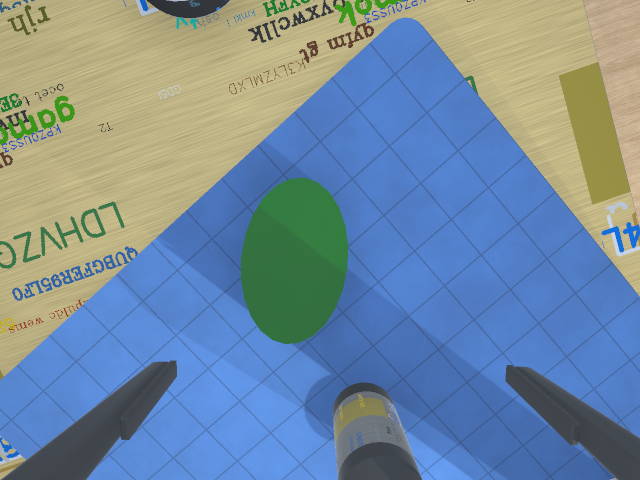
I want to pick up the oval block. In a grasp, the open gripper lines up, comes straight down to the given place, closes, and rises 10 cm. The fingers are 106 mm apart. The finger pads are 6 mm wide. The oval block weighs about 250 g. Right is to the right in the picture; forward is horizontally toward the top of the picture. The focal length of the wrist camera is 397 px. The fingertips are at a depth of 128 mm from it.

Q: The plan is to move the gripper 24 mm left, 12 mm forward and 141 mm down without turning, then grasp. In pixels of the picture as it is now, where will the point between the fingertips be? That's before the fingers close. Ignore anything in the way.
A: (292, 261)

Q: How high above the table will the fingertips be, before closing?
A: 46 mm

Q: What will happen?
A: The fingers miss it, and close on air.

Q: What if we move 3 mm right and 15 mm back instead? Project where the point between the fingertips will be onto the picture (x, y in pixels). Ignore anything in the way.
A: (350, 413)

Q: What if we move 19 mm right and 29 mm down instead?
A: (384, 337)

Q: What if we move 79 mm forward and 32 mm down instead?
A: (337, 135)

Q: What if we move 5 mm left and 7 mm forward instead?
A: (327, 349)

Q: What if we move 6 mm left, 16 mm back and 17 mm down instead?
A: (322, 392)

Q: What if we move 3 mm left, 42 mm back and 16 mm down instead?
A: (331, 457)

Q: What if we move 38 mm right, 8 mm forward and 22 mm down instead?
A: (439, 323)

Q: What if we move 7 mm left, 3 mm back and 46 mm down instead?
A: (318, 330)
